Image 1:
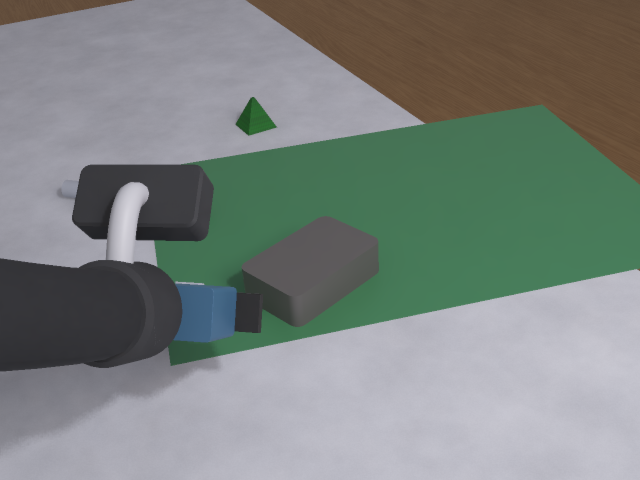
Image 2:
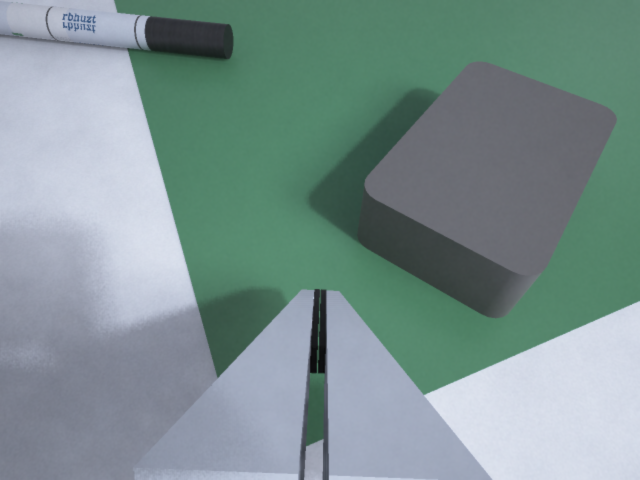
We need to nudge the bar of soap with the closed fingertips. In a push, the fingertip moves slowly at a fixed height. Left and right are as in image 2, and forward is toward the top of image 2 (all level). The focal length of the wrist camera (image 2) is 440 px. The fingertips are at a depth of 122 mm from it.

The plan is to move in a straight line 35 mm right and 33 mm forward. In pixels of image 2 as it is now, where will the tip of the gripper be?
(430, 208)

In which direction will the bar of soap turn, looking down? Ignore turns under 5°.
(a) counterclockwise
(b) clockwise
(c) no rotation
c
